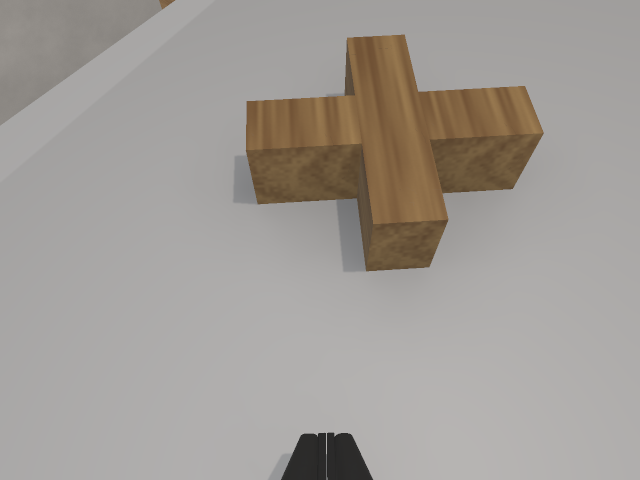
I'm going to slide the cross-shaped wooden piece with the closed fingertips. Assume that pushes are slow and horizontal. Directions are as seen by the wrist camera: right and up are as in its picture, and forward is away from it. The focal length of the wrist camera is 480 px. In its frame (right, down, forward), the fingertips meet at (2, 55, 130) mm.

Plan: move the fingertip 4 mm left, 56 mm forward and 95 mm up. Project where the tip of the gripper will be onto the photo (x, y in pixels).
(313, 136)

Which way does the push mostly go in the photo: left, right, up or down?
up

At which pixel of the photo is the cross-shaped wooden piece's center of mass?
(386, 147)

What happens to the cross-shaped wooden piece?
It slides, and turns clockwise by about 15° (seen from above).
